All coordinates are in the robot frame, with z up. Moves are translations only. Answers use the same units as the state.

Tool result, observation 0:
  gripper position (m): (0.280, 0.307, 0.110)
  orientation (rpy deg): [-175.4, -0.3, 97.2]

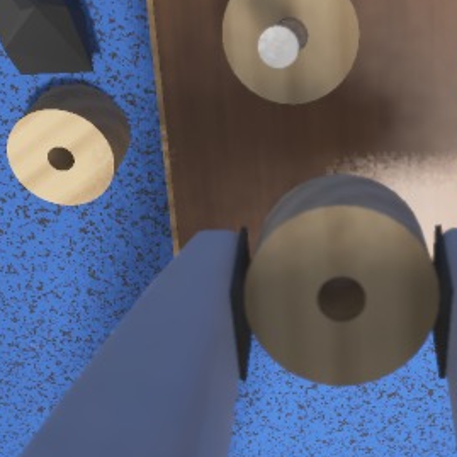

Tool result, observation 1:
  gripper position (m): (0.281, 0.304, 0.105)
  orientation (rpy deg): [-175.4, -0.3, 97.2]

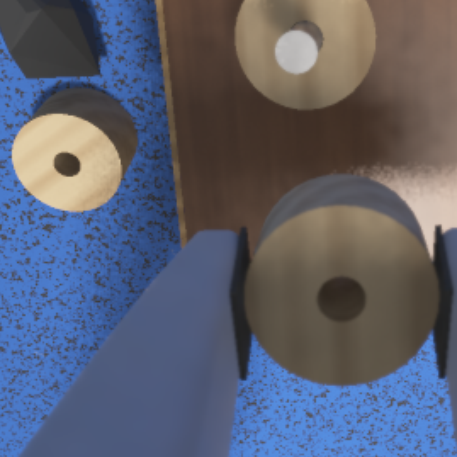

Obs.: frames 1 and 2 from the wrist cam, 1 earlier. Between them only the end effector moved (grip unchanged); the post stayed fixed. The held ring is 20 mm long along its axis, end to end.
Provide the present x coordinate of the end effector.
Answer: 0.281
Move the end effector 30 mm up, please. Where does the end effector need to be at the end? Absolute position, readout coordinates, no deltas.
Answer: (0.281, 0.304, 0.135)
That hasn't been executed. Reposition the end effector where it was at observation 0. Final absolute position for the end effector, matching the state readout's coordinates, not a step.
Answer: (0.280, 0.307, 0.110)
